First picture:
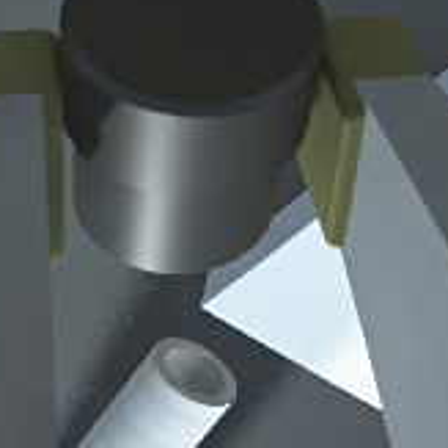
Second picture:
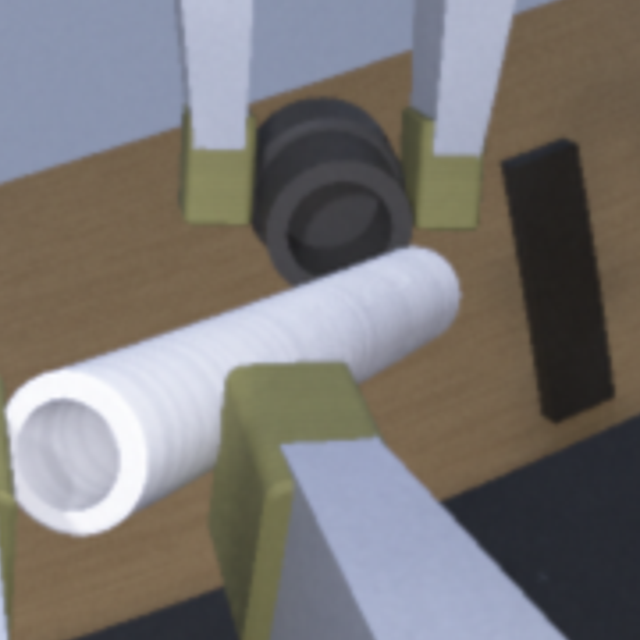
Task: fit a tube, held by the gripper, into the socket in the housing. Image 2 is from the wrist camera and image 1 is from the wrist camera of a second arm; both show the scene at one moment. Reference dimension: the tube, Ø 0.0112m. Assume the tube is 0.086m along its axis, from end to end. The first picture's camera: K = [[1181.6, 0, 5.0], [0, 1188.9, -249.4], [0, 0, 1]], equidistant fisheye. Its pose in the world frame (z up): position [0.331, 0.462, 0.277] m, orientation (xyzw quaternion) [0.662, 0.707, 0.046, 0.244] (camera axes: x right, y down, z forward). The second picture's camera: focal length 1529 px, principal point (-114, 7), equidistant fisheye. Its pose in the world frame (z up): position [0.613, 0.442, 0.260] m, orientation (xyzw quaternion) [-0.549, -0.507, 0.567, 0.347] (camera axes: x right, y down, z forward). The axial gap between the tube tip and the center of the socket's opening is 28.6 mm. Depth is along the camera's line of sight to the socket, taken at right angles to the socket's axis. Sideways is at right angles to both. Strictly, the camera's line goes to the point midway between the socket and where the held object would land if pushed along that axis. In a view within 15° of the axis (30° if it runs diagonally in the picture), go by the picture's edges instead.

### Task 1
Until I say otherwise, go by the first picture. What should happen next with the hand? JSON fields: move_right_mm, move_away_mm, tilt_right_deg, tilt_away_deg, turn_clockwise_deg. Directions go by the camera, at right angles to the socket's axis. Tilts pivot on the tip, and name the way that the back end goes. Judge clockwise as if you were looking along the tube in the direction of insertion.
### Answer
{"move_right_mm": -5.1, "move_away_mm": 2.9, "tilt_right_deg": 23, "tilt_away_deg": 22, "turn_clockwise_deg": 0}

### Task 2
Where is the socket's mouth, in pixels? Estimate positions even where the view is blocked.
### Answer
(174, 192)

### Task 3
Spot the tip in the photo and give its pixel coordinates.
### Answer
(195, 371)

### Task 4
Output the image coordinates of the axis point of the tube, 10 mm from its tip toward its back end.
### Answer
(151, 426)

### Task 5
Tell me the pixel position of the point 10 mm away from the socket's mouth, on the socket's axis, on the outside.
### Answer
(167, 252)

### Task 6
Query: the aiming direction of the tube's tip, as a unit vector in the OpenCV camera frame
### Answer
[0.45, -0.87, -0.20]

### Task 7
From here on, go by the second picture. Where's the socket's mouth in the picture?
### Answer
(339, 231)

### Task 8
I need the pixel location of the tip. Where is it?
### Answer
(413, 295)

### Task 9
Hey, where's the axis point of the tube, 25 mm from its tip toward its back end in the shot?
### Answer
(349, 326)

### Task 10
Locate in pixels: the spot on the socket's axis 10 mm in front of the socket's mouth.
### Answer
(350, 261)

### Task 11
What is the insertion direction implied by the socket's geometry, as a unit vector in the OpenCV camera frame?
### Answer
[0.13, -0.25, 0.96]

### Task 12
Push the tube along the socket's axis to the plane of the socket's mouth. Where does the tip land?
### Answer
(374, 204)

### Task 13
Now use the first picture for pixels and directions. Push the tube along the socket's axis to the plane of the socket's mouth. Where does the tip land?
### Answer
(222, 221)

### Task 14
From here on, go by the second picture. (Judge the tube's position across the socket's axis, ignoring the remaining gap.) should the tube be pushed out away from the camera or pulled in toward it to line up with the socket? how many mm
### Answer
pushed out away from the camera, 2 mm

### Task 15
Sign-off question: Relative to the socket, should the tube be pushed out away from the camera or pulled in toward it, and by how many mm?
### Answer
Out away from the camera, 2 mm
